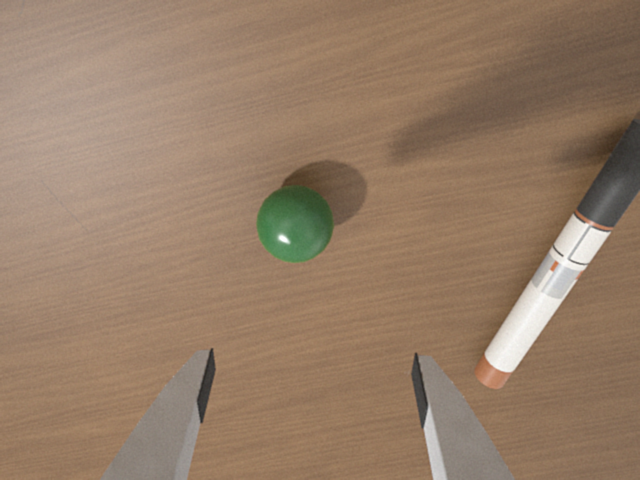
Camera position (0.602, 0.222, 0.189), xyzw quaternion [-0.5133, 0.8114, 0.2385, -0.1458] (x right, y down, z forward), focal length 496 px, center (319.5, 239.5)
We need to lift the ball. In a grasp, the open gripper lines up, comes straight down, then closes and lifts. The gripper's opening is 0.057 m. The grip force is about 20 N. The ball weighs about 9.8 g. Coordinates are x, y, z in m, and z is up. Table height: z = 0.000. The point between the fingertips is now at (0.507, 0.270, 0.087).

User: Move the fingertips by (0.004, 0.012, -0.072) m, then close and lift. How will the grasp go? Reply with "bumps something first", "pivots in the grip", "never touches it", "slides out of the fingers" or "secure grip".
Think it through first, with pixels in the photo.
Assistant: Open fingertips: (217, 233) and (355, 236)
Their height above the table: 0.016 m
Way in: clear.
The fingers overlap it by 0.016 m from their tips.
Width at the pads: 0.031 m
Once gripped, the pads press on it about 10° from head-on.
Weight: about 9.8 g
Center of mass: (295, 224), 0.005 m horizontally from the middle of where it's gripped
The pads can hold that.
Answer: secure grip
